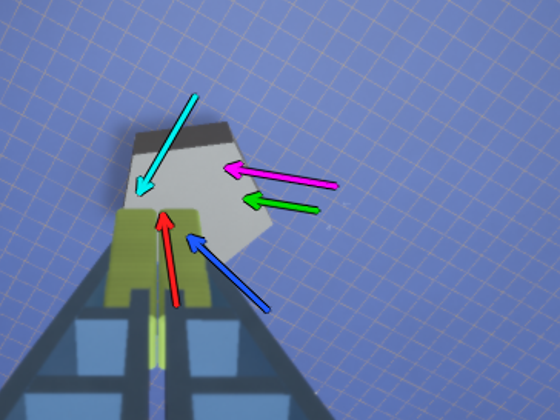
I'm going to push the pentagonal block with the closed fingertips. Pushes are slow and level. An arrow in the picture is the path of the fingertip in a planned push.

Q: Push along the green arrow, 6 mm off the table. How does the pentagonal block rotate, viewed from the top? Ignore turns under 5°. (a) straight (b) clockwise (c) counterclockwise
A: a
